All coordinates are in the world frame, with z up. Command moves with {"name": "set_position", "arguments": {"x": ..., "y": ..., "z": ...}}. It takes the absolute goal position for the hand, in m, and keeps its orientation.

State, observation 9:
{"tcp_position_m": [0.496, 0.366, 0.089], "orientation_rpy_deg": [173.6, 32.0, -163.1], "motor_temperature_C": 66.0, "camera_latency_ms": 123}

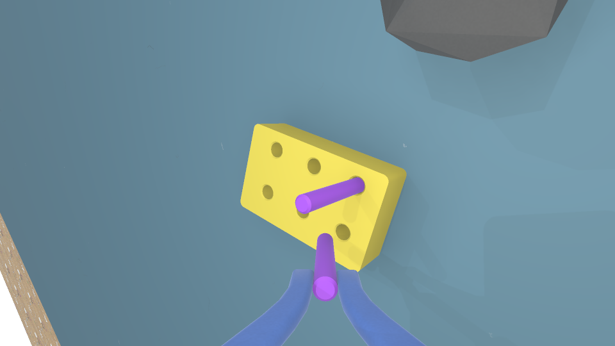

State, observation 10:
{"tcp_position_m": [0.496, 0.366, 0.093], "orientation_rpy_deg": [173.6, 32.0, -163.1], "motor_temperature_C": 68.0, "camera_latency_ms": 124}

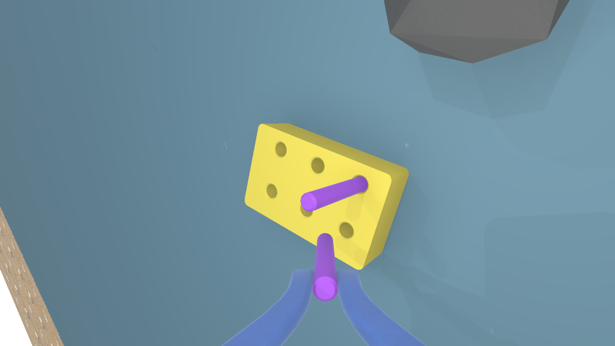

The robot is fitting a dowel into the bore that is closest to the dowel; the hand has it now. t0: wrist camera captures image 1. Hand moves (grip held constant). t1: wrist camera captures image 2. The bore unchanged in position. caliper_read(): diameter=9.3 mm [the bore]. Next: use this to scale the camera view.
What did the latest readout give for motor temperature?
68.0 C

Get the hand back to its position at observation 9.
{"name": "set_position", "arguments": {"x": 0.496, "y": 0.366, "z": 0.089}}
